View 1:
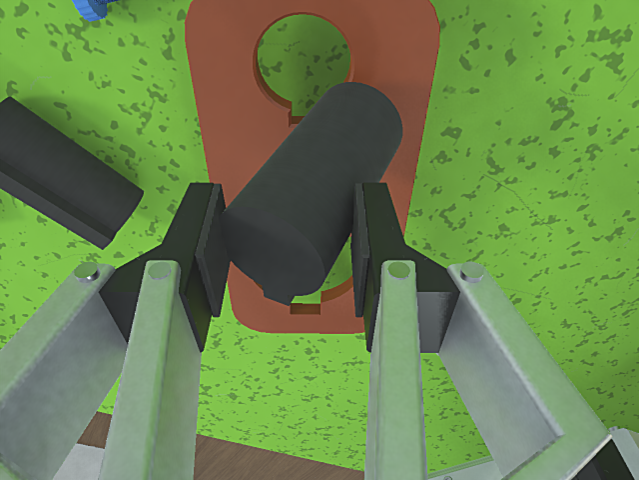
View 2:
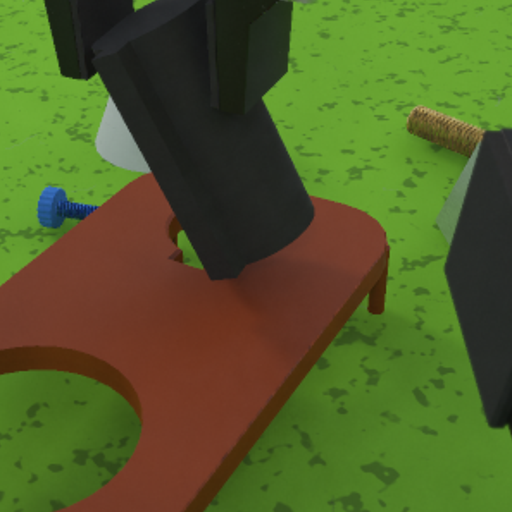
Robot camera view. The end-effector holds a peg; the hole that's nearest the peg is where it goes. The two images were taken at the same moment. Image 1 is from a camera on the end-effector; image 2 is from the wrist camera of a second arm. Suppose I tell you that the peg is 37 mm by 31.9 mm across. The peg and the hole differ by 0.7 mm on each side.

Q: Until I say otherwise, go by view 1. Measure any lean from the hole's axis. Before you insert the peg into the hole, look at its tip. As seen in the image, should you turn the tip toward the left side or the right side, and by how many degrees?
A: The left side, 24.8 degrees
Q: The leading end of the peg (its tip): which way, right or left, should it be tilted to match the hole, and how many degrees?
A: Left, 24.8°
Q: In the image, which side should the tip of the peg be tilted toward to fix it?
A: Left
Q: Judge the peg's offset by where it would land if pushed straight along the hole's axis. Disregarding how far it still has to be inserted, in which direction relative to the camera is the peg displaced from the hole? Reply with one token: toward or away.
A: away
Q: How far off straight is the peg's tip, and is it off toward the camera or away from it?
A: 4.9°, toward the camera
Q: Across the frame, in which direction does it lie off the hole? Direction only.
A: right
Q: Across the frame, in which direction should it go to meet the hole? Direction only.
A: left
